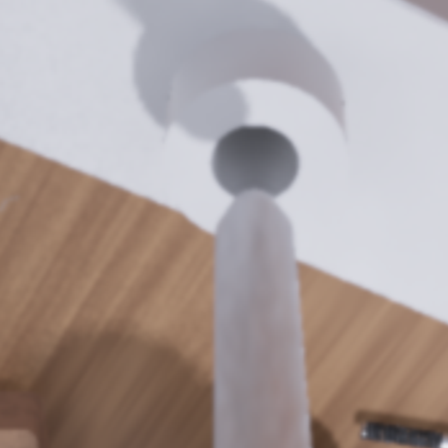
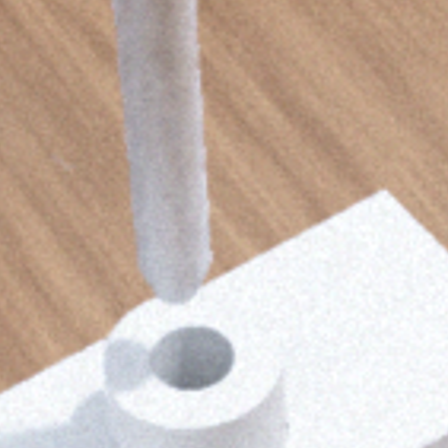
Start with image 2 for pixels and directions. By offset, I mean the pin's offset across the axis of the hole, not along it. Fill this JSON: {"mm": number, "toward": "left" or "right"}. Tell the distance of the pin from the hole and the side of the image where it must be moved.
{"mm": 0.7, "toward": "right"}

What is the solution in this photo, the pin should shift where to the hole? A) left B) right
B

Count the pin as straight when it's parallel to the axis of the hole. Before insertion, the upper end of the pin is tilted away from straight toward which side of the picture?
Right

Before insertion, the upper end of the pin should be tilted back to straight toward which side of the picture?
Left

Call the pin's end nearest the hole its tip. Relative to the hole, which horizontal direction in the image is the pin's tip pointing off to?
Left
